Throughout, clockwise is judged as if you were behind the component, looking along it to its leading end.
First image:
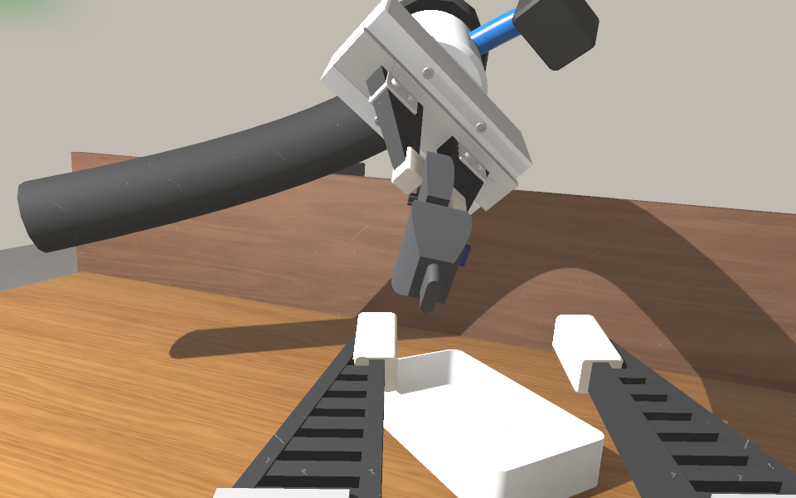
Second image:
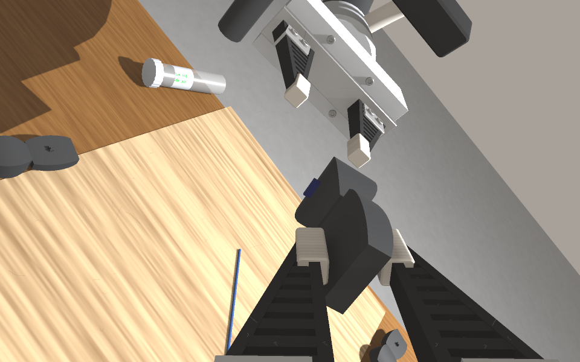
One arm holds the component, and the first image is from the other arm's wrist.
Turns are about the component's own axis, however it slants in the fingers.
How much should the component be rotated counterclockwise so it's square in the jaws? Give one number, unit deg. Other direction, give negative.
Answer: 31.6
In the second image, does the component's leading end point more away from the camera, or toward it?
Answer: away
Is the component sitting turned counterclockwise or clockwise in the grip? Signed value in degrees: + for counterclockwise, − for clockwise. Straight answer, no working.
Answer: -31.6
